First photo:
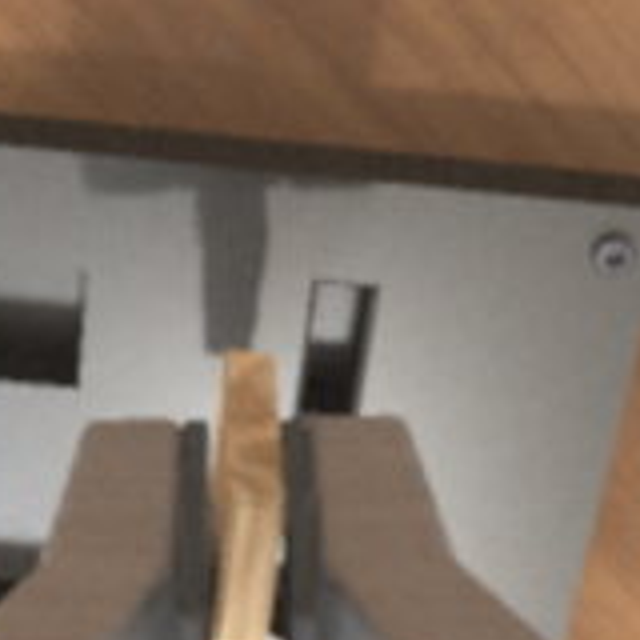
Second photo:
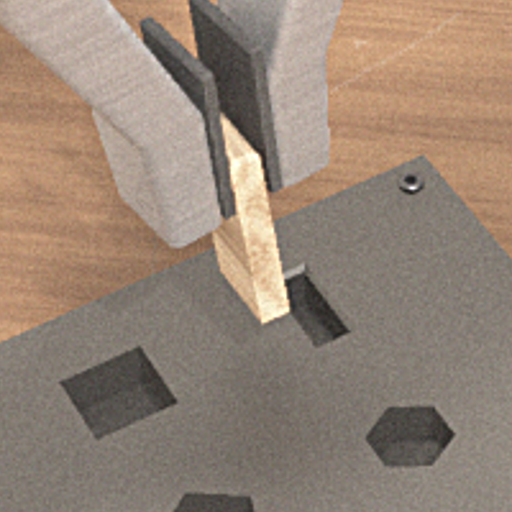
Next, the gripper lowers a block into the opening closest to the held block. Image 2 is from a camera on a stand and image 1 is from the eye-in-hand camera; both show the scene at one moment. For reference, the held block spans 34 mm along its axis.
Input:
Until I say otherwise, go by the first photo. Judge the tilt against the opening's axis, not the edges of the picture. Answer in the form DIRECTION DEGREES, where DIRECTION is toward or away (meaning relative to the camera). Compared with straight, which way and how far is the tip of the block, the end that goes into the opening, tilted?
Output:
away 5

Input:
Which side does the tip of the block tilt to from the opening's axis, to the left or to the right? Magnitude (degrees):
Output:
Left, 1 degree

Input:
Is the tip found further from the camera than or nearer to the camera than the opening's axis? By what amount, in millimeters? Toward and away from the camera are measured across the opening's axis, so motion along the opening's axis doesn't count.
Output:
Further, 1 mm

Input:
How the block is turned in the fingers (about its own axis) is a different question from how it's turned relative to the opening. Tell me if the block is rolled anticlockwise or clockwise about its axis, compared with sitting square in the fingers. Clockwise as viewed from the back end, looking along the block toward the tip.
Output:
Clockwise

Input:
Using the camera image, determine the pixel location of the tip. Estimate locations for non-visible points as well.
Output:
(241, 416)

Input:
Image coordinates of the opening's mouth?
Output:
(335, 355)

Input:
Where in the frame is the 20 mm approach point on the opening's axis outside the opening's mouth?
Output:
(346, 448)

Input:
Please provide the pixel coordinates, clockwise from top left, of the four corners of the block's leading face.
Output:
(233, 354), (264, 357), (249, 475), (218, 472)

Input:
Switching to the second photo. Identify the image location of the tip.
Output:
(255, 294)

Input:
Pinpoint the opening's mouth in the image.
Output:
(310, 305)

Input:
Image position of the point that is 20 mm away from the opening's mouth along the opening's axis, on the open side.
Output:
(298, 220)

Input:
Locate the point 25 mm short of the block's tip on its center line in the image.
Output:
(230, 175)

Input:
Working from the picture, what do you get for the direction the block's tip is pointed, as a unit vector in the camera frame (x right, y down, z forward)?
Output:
[0.14, 0.69, 0.71]

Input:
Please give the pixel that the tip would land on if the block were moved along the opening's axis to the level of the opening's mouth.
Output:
(262, 339)

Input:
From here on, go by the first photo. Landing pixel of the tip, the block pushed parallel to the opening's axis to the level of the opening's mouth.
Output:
(240, 366)
